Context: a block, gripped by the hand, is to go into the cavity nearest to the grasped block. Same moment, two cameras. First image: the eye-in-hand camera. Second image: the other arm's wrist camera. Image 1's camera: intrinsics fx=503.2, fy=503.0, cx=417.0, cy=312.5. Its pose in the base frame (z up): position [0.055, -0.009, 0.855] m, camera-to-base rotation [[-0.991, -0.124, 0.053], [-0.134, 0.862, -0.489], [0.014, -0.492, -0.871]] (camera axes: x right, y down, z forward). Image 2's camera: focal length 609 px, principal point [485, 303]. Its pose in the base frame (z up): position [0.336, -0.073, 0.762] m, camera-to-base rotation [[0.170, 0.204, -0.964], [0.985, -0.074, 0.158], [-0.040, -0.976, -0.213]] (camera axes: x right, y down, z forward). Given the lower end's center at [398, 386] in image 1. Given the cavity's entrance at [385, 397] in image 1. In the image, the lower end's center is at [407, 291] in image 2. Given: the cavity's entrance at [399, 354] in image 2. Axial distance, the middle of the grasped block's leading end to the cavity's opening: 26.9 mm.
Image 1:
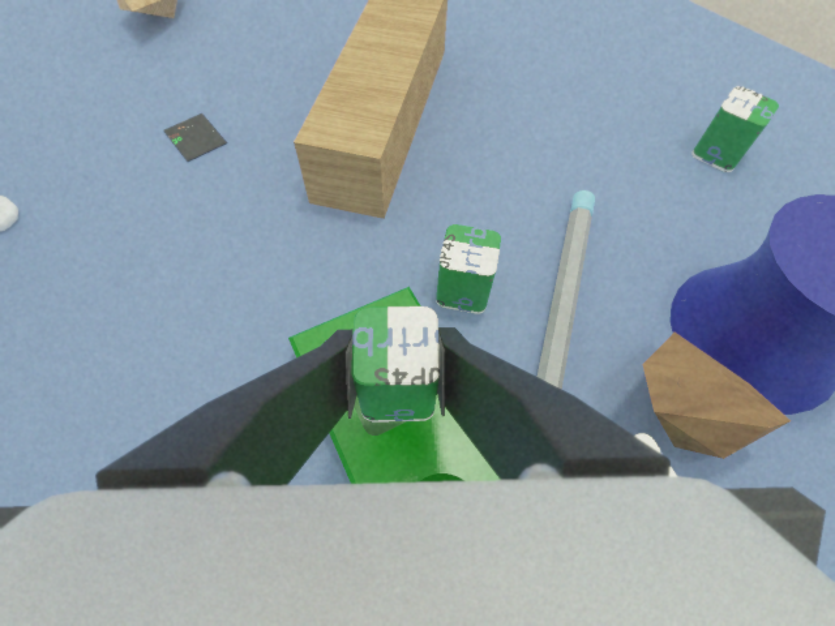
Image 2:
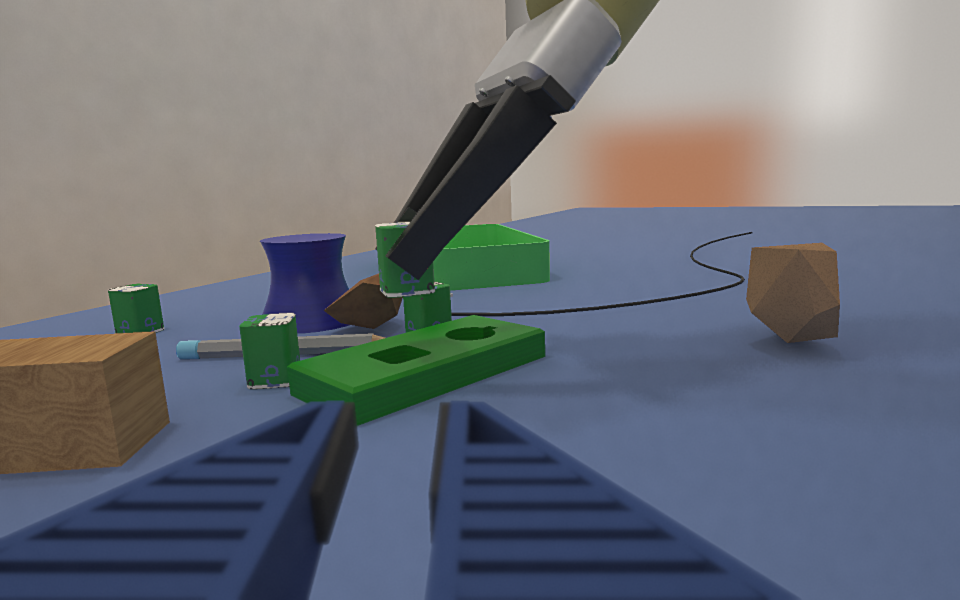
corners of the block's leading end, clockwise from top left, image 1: [364, 356], [430, 355], [433, 419], [362, 421]
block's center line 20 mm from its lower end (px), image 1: [396, 359]
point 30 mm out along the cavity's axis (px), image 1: [381, 363]
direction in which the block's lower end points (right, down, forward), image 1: [-0.01, 0.49, 0.87]
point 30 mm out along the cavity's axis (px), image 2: [394, 288]
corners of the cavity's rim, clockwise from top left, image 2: [363, 355], [404, 344], [435, 352], [394, 365]
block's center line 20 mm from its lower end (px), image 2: [404, 247]
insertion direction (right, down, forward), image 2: [0.04, 0.98, 0.21]
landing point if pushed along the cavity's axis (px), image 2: [411, 349]
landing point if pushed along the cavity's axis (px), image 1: [399, 414]

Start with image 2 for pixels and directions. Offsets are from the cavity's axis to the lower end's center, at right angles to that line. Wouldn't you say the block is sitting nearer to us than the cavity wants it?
No

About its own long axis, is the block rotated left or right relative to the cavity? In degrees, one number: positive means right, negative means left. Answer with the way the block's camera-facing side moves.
-26

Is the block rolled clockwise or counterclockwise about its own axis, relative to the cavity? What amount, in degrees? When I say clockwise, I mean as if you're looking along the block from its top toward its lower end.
26° clockwise
